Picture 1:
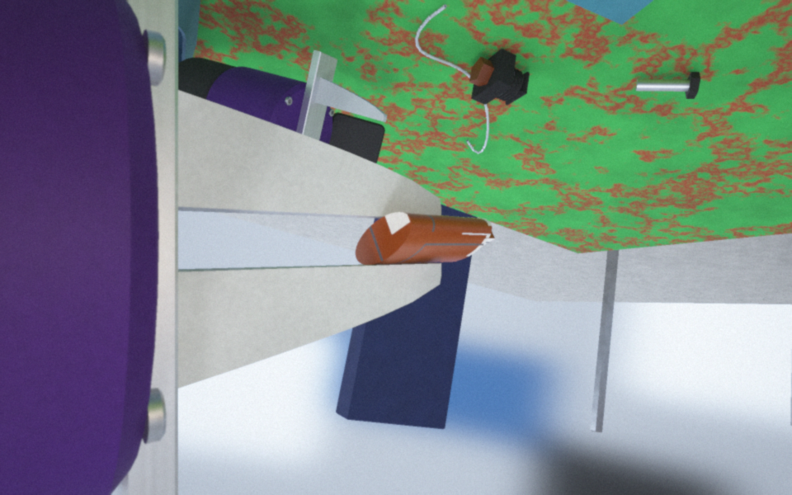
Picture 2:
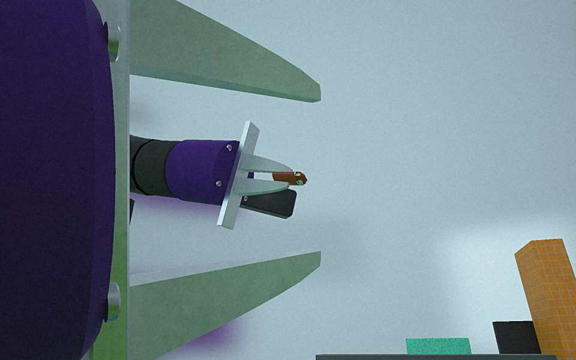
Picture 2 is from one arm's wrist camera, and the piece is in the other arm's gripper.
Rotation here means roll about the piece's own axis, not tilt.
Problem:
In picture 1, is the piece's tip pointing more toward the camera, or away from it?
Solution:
away
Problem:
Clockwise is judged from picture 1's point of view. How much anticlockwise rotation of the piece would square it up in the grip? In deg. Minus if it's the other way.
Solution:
-27
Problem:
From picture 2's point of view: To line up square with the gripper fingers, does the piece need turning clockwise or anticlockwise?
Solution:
anticlockwise
